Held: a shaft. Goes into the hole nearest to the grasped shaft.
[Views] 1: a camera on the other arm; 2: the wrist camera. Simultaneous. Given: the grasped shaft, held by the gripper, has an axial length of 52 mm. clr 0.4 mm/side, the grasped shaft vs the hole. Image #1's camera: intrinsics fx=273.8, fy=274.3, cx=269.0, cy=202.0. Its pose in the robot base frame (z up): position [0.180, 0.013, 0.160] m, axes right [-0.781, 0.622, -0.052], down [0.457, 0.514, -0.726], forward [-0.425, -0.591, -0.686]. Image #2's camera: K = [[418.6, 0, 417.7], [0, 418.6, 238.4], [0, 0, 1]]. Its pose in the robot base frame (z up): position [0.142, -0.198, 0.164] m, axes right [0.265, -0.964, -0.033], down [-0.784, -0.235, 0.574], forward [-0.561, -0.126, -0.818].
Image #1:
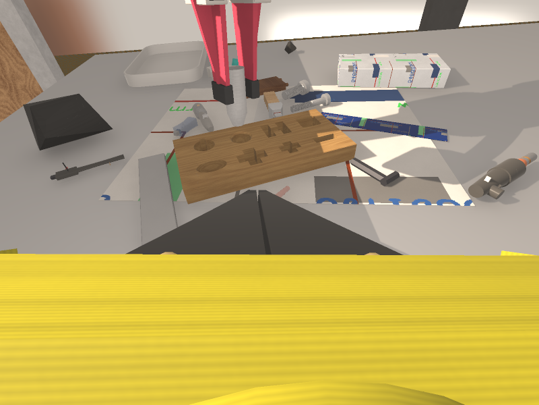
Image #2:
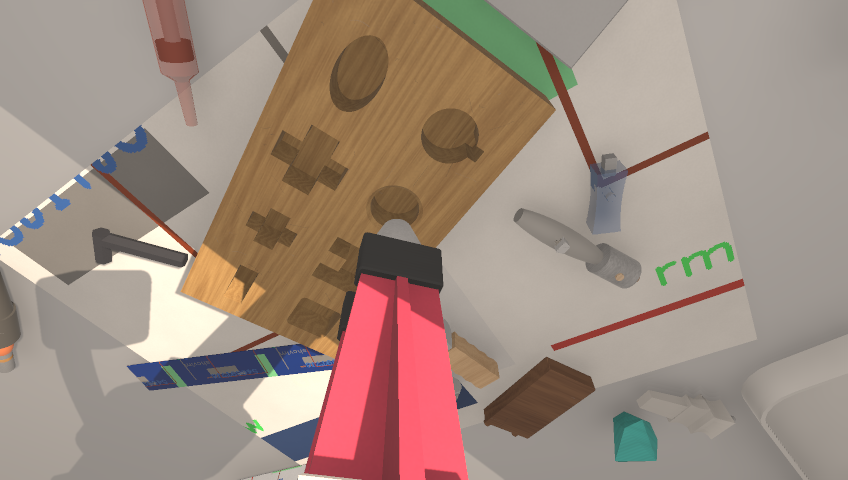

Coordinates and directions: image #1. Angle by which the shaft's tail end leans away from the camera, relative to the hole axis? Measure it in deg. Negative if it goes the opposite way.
+5.7
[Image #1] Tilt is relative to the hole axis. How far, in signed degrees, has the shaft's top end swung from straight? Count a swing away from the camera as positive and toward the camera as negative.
+5.7°
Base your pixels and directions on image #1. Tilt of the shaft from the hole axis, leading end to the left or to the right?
left
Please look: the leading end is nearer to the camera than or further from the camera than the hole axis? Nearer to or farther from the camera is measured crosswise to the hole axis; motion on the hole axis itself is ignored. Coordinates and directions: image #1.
further
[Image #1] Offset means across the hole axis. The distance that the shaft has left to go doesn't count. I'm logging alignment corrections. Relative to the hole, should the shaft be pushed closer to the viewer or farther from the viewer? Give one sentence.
It should be pushed closer to the viewer.
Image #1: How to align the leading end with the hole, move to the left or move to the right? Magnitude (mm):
right, 1 mm
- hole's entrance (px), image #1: [240, 137]
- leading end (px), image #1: [238, 124]
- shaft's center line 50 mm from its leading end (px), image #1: [233, 69]
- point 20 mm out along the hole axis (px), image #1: [238, 118]
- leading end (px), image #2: [397, 230]
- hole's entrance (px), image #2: [394, 210]
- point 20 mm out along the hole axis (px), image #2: [390, 238]
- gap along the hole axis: 13 mm
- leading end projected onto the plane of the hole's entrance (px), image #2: [399, 211]
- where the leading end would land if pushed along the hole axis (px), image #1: [239, 136]
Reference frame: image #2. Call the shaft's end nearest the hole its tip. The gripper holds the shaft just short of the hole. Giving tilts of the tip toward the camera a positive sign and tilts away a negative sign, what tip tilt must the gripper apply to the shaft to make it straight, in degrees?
-5.8°
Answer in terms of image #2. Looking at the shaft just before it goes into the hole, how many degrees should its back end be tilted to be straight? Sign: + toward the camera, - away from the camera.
+5.8°
